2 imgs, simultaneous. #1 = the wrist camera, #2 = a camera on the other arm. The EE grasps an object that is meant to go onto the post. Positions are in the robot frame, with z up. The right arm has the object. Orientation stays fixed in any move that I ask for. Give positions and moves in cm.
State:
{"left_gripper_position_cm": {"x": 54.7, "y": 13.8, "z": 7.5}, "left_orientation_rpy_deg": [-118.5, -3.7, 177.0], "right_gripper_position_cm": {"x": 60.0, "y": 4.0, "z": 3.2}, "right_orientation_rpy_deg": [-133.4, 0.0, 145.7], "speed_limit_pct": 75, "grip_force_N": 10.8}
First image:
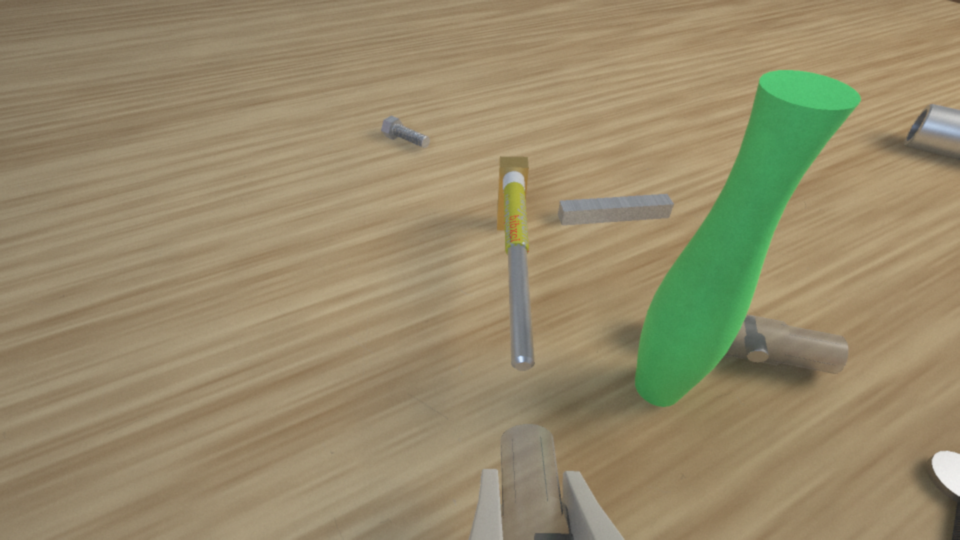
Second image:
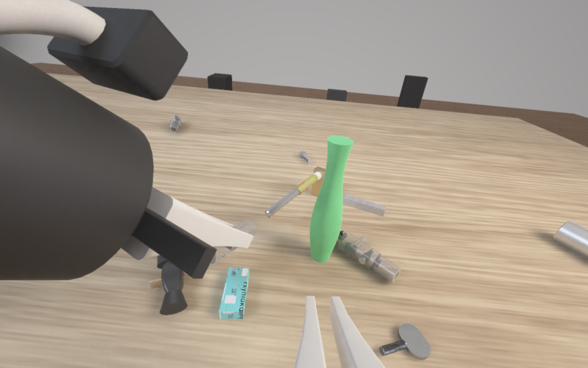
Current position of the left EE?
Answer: {"x": 54.7, "y": 13.8, "z": 7.5}

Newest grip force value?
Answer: 10.8 N

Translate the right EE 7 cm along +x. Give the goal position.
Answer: {"x": 67.0, "y": 4.0, "z": 3.2}
